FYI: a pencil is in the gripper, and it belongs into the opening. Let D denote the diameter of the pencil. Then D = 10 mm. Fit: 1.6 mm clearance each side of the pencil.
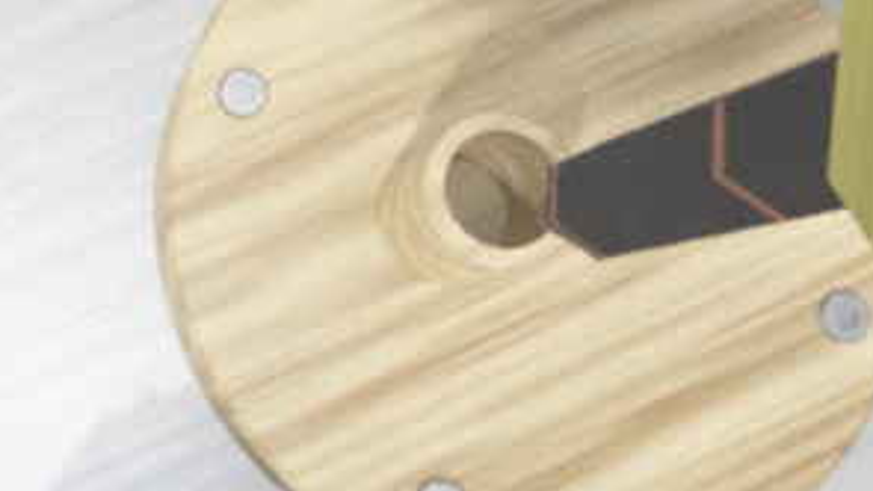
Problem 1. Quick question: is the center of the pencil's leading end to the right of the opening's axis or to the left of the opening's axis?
left
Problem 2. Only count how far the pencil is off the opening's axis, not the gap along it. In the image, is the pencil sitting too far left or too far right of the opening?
Left
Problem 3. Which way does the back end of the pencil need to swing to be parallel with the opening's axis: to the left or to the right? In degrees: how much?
1° left
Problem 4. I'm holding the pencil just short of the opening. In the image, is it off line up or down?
down
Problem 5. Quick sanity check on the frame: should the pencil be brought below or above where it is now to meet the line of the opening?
Above
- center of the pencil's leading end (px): (537, 219)
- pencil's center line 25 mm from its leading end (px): (616, 195)
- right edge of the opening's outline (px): (562, 189)
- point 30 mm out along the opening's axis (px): (572, 157)
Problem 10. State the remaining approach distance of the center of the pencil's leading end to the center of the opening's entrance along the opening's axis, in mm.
Can't tell exactly when looking along the axis: probably 21 to 47 mm. A side view would help.
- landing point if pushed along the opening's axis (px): (454, 250)
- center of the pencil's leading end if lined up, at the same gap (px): (593, 147)
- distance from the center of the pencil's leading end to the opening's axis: 9 mm
